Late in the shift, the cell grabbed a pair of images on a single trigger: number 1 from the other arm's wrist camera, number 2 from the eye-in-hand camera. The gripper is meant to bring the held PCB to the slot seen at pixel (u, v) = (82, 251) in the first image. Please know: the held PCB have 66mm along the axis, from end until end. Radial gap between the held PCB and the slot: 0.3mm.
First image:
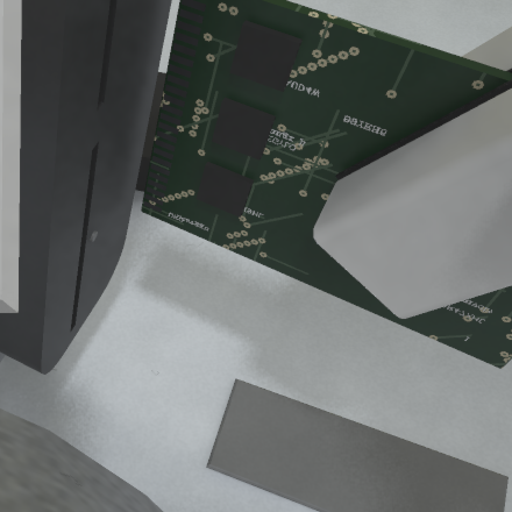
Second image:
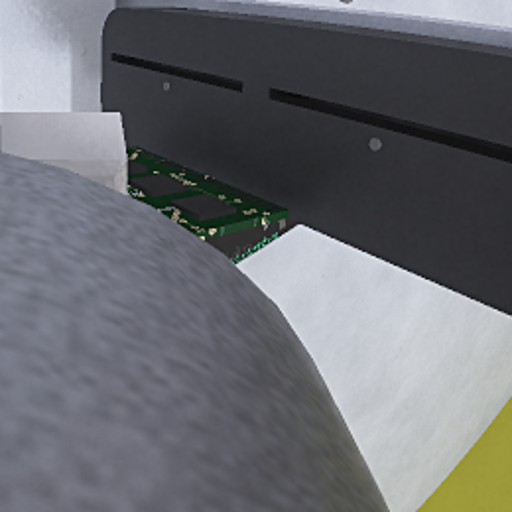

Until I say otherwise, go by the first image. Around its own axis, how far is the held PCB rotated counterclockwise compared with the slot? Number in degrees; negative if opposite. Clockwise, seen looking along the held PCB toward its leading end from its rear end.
0

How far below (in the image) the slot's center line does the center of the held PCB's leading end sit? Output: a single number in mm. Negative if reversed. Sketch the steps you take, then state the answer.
Leading end at (161, 108), slot at (82, 251)
Gap along the axis ≈ 2.4 mm
Pushed straight in, it lands at (148, 103)
Its miss has a component of 161.4 px up in the image
Scale that way ≈ 6.02 px/mm
Offset = 161.4 / 6.02 = 26.8 mm
Answer: -26.8

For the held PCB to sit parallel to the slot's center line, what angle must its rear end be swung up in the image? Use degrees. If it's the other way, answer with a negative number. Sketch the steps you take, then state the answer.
Leading end at (161, 108)
20 mm back along its center line: (276, 153)
If it were straight, that would be at (276, 152)
The difference has a component of 0.7 px down in the image
At about 6.62 px/mm, that's 0.7 / 6.62 = 0.1 mm
Its rear end leans asin(0.1 / 20) = 0° that way
Answer: 0

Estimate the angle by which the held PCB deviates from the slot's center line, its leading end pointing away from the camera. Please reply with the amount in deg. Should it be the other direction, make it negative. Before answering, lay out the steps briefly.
Leading end at (161, 108)
20 mm back along its center line: (276, 153)
If it were straight, that would be at (276, 152)
The difference has a component of 0.4 px toward the camera
At about 0.78 px/mm, that's 0.4 / 0.78 = 0.5 mm
Its rear end leans asin(0.5 / 20) = 1° that way, so its leading end points away from the camera
Answer: 1
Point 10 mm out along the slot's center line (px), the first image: (134, 274)
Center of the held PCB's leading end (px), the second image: (202, 177)
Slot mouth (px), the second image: (167, 69)
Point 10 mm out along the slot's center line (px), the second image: (130, 72)
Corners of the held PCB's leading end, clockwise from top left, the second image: (138, 146), (287, 208), (286, 216), (138, 152)
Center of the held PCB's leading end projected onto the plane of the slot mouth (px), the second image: (211, 175)

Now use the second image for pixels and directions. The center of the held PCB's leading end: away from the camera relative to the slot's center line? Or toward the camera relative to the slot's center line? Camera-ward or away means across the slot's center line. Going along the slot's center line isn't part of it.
Toward

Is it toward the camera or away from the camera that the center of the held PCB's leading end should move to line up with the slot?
Away
